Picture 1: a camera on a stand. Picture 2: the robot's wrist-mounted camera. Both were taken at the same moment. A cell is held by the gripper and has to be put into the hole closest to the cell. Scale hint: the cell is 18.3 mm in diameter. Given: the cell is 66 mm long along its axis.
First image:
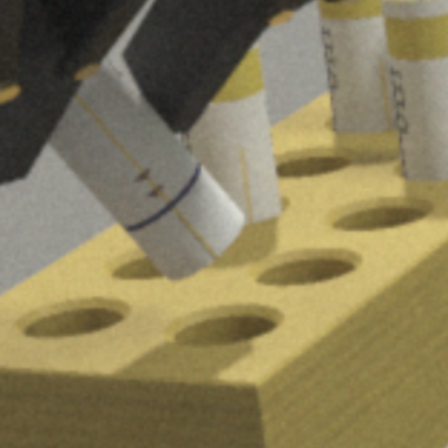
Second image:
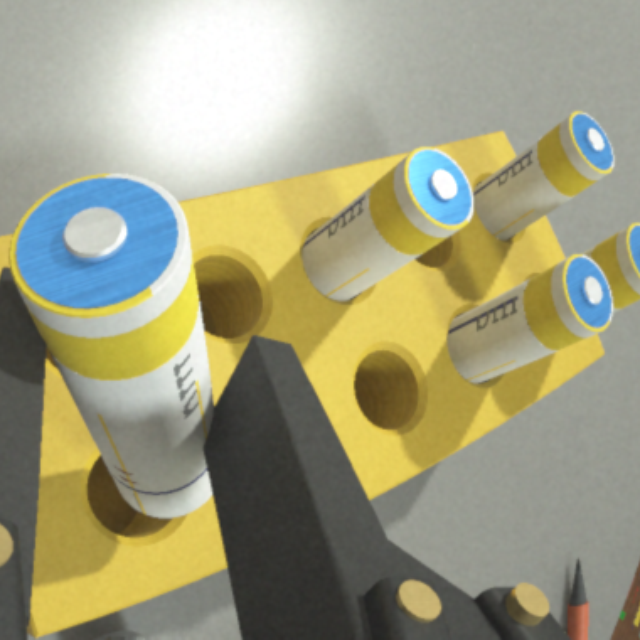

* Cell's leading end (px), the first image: (205,247)
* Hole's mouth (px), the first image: (223,324)
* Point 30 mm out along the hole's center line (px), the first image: (201,169)
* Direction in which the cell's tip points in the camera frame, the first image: [0.62, 0.72, 0.31]
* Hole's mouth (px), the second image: (138,488)
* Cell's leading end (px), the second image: (168,468)
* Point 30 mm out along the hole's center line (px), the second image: (203,473)
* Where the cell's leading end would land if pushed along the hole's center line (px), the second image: (140,476)
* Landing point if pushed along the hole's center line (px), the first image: (216,322)

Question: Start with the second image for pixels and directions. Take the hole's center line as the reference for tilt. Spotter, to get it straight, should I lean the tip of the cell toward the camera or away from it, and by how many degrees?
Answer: Toward the camera, 23°

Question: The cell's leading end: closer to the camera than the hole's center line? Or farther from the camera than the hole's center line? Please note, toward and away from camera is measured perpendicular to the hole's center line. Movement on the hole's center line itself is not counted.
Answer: Farther

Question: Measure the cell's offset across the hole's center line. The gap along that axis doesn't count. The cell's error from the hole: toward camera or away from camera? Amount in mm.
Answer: Away from camera, 1.0 mm.

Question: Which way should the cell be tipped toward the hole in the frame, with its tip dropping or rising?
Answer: rising

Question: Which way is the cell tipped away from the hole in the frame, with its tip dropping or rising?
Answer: dropping

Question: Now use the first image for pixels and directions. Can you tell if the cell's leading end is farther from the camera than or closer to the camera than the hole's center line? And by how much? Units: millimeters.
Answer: Farther, 2.1 mm

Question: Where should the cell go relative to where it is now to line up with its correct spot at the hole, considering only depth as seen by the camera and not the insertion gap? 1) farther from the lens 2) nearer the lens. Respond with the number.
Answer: 2
